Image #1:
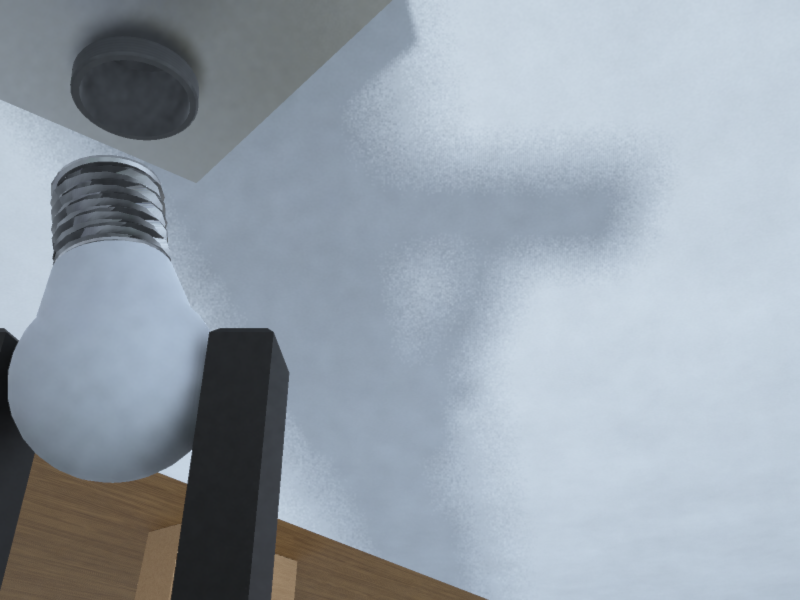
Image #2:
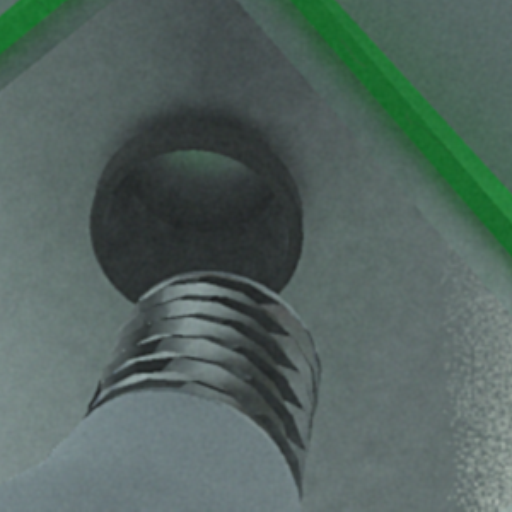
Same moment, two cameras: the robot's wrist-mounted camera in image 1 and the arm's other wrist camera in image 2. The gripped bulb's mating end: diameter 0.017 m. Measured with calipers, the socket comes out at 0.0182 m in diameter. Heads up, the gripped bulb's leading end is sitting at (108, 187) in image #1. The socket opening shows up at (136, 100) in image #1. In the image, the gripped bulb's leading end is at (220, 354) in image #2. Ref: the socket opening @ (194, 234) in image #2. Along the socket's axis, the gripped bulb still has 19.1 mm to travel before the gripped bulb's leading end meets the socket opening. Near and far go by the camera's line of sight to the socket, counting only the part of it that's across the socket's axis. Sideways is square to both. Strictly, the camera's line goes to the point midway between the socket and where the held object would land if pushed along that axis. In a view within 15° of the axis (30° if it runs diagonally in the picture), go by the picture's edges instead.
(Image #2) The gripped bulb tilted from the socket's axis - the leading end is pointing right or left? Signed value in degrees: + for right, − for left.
8
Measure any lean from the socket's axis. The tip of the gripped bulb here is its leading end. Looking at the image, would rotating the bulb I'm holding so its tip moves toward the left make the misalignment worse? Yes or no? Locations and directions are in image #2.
No
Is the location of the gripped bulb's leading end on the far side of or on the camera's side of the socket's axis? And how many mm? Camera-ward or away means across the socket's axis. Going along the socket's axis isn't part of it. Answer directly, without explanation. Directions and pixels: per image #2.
far side, 0.2 mm
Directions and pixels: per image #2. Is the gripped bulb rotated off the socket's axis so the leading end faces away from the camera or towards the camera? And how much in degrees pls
towards, 1°
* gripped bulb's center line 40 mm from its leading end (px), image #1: (123, 415)
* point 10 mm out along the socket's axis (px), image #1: (132, 144)
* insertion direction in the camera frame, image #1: [-0.12, -0.87, 0.47]
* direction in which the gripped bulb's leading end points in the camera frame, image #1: [-0.25, -0.84, 0.47]
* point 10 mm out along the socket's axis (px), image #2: (188, 289)
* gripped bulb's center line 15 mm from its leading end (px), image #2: (184, 475)
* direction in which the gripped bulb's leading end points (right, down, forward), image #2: [0.28, -0.31, 0.91]
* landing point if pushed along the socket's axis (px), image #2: (227, 240)
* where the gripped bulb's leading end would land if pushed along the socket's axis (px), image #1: (117, 101)
